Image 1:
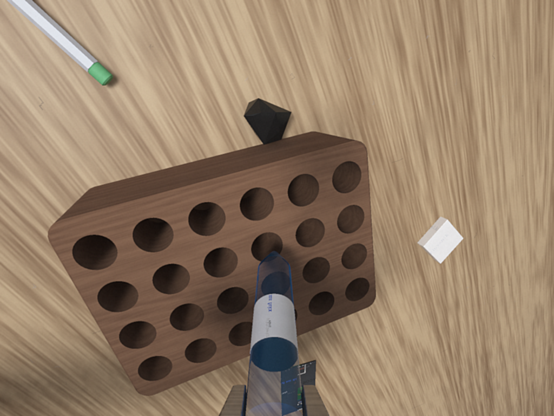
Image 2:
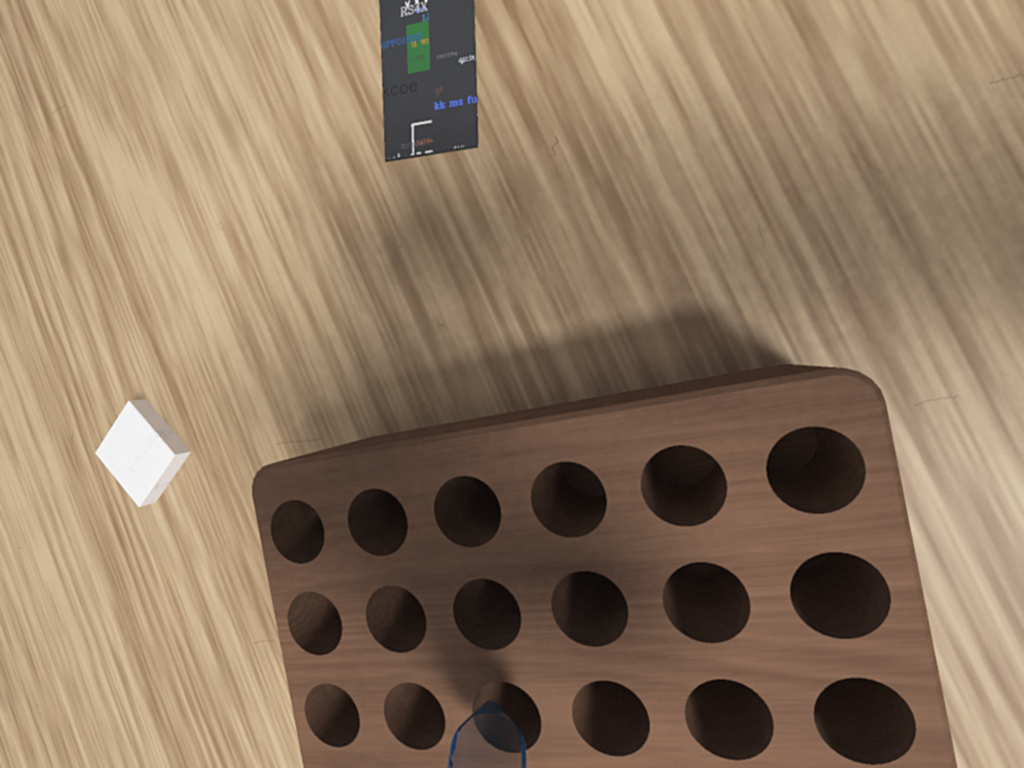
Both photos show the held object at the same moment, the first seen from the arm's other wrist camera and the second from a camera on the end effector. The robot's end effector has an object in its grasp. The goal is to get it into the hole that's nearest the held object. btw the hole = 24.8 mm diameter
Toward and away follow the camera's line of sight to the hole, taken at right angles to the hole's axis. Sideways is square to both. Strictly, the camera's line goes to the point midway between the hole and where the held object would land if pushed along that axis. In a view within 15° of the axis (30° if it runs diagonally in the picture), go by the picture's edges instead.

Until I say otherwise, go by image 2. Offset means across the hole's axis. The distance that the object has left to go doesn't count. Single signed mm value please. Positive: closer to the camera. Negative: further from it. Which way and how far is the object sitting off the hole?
2

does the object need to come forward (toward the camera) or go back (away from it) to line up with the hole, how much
back, 2 mm

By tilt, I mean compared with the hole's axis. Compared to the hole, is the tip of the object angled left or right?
Left.

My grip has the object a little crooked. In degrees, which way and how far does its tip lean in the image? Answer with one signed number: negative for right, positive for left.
14.5°

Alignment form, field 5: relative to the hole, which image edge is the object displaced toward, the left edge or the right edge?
Left edge

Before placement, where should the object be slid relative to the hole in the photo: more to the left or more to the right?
It should be slid more to the right.

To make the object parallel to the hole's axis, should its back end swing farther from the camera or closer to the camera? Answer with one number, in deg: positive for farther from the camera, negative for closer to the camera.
9.6

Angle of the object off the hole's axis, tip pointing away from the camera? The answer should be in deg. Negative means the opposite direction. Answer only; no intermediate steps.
9.6
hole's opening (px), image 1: x=267, y=247
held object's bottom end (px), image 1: x=274, y=254
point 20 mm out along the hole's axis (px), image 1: x=275, y=260
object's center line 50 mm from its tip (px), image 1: x=274, y=299
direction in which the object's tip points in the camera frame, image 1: [0.00, -0.39, 0.92]
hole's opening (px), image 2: x=506, y=717
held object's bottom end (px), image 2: x=490, y=708
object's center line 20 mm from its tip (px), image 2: x=488, y=750
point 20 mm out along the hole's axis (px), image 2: x=486, y=759
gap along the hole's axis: 0.004 m
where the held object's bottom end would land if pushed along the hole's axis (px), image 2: x=494, y=701
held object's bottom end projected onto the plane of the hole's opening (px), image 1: x=272, y=251

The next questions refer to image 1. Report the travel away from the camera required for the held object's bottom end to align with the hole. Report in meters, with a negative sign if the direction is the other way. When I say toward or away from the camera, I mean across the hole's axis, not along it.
-0.006

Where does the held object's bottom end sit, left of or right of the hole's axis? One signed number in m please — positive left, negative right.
-0.002
